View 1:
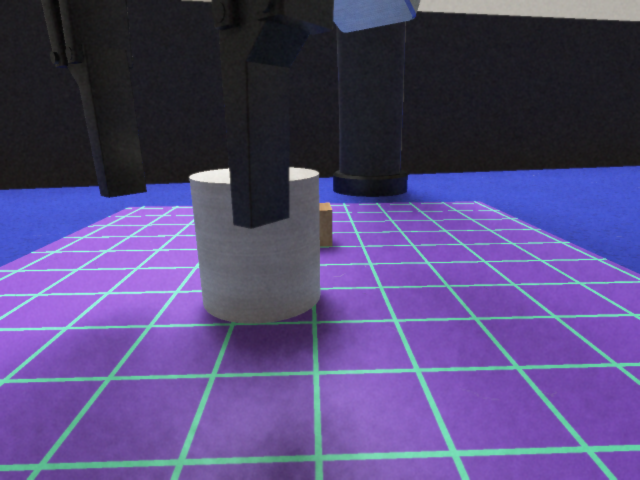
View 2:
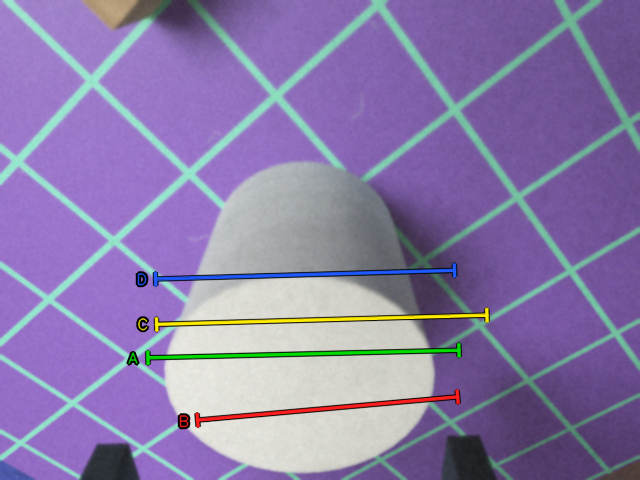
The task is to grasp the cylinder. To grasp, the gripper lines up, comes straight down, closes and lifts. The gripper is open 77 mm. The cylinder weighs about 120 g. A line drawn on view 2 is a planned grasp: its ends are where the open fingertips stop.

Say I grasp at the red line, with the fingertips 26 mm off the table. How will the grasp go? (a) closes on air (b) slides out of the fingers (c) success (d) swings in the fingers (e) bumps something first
a
